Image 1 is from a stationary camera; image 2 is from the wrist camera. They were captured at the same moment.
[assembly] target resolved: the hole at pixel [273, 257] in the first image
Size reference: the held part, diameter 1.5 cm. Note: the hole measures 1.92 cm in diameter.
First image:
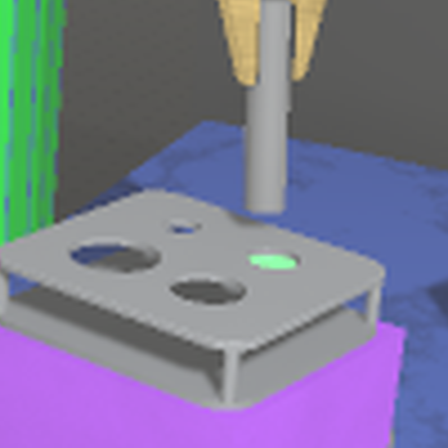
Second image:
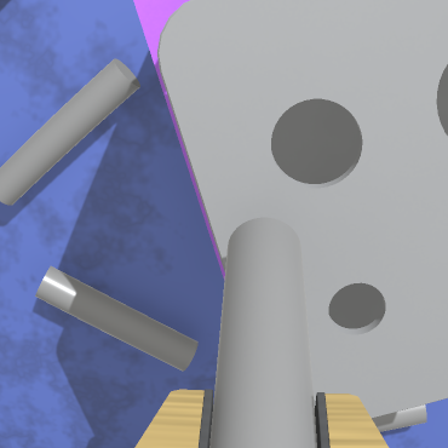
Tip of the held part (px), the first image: (264, 208)
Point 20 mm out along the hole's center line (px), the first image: (279, 204)
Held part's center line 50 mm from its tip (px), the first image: (267, 68)
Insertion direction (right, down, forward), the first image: [-0.09, 0.87, 0.48]
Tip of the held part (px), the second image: (264, 249)
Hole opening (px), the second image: (317, 144)
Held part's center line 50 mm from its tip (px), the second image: (263, 430)
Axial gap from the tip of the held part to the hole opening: 10 mm
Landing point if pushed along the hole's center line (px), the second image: (262, 232)
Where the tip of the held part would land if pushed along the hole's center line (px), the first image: (261, 233)
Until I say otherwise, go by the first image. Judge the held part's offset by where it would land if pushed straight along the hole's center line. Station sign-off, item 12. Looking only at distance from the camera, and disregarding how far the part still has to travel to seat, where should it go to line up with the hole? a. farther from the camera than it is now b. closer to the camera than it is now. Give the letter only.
b
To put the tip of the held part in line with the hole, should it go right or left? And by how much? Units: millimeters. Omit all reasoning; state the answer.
Right, 5 mm
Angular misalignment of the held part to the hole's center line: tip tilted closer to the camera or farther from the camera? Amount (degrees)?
Closer, 8 deg
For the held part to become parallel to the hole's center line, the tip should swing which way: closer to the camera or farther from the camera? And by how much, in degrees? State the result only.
Farther, 8 deg
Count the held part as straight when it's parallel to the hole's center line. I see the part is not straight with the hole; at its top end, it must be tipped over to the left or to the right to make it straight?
It must be tipped to the right.
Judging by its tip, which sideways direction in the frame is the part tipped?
Right
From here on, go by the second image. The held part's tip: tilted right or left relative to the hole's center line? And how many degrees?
Right, 4 deg
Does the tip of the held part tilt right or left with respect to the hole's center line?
Right
